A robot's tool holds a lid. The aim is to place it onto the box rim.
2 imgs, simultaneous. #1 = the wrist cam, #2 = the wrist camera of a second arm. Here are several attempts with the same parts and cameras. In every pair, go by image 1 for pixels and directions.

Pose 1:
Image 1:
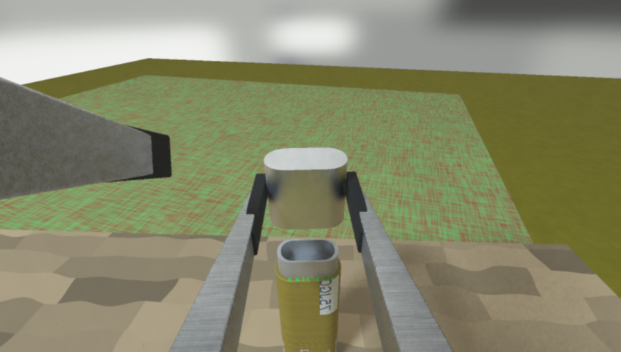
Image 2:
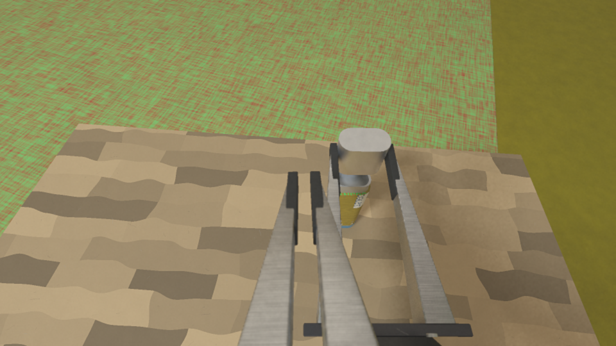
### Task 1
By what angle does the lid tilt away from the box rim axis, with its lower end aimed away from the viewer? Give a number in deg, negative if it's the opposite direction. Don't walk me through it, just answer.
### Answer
0
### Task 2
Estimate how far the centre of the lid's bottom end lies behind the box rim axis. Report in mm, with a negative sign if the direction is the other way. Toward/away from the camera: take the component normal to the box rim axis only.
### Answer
0.0
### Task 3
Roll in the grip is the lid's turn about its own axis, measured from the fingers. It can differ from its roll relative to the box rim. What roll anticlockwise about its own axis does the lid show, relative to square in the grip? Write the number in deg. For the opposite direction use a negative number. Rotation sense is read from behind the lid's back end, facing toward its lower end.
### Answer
0
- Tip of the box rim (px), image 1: (307, 249)
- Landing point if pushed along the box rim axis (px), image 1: (307, 249)
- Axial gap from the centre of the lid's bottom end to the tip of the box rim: 23.9 mm

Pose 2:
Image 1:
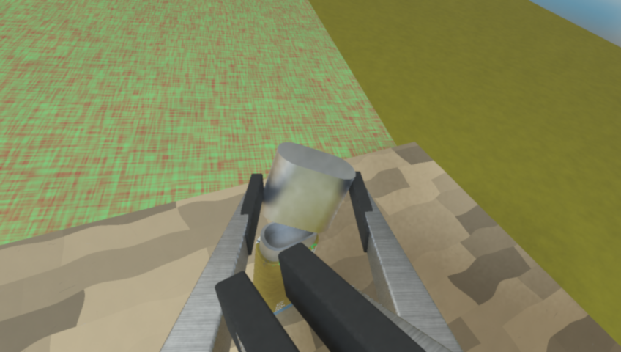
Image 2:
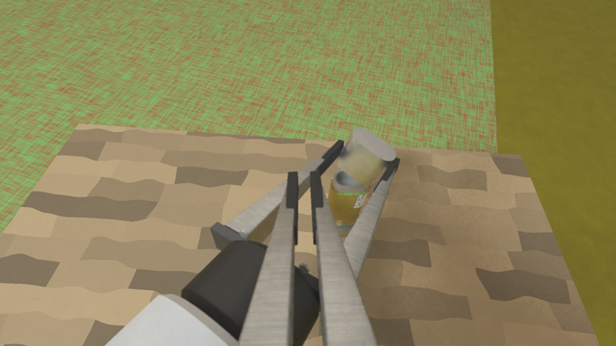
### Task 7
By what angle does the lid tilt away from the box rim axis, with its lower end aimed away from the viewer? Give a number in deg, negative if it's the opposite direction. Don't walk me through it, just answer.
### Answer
-17
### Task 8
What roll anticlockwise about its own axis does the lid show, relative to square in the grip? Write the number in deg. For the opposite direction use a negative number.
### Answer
0
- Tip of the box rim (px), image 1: (290, 229)
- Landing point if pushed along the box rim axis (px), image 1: (291, 229)
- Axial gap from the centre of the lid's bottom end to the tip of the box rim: 15.1 mm

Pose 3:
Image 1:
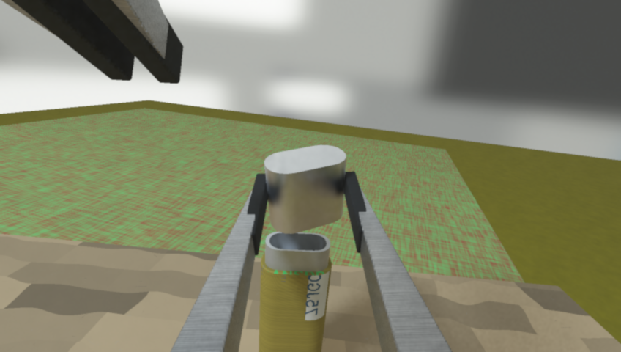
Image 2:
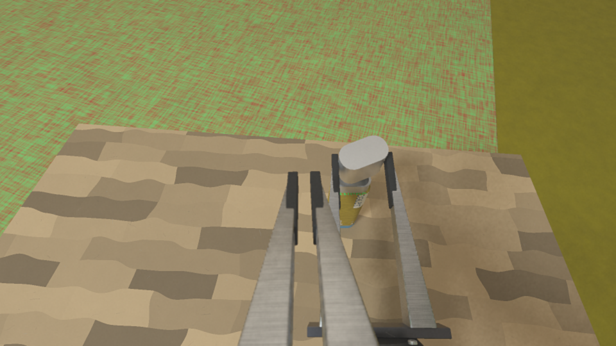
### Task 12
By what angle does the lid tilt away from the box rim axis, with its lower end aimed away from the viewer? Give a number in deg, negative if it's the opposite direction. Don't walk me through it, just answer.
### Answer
11
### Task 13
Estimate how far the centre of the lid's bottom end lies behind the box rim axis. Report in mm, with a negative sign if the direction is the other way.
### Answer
1.8
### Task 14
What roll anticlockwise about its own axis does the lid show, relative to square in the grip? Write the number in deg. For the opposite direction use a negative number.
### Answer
21
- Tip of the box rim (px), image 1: (298, 241)
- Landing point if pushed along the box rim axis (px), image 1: (305, 239)
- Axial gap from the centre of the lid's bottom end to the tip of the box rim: 14.5 mm

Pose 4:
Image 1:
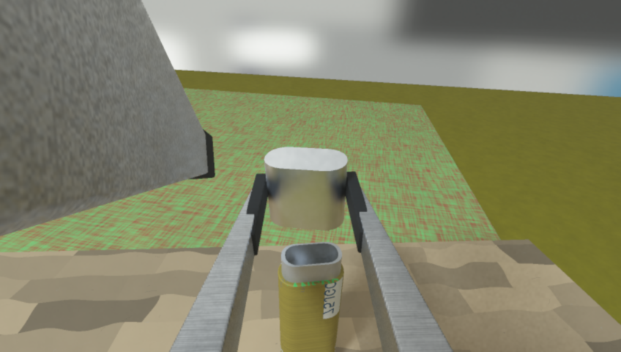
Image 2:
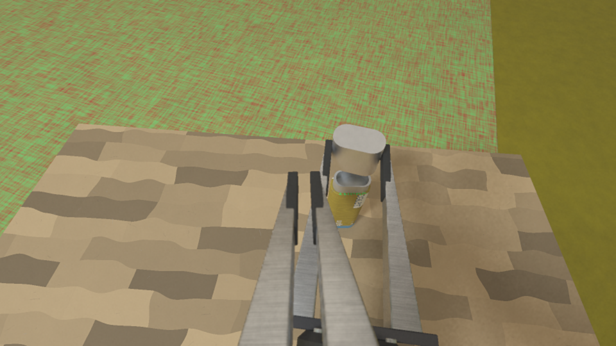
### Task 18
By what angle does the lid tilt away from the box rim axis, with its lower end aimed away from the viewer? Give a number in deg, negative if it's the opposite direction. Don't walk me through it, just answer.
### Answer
2
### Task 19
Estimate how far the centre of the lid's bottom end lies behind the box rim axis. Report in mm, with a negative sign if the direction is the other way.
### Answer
-0.5
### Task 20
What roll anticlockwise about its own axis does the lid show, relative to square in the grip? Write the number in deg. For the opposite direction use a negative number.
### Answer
-10
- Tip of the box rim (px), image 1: (311, 253)
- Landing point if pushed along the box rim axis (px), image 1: (305, 254)
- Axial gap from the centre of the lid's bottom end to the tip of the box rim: 26.3 mm

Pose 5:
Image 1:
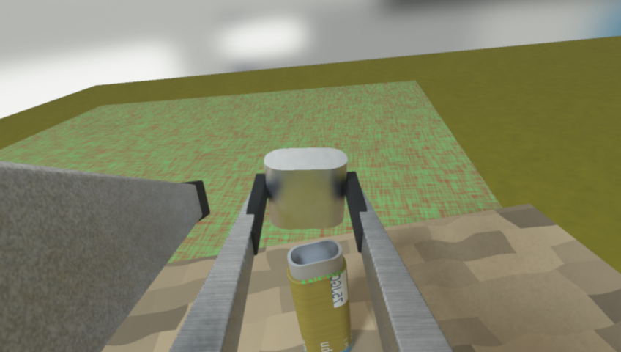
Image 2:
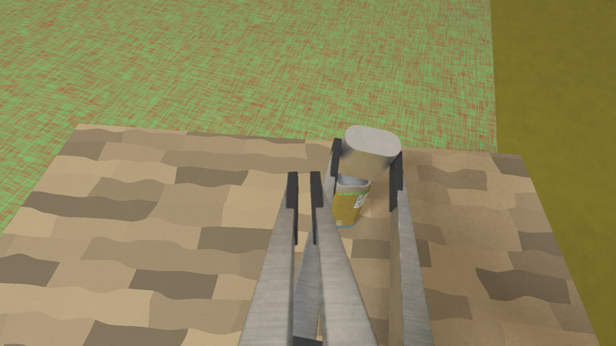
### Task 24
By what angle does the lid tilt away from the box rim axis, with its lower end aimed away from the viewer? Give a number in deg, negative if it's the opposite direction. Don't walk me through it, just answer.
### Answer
0
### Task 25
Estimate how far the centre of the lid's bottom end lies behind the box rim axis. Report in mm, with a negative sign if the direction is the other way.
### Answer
-11.8
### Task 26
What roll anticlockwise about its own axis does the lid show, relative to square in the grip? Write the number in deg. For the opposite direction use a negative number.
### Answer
0
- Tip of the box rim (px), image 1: (314, 252)
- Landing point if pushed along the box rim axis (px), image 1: (314, 267)
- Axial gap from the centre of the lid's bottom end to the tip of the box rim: 38.3 mm
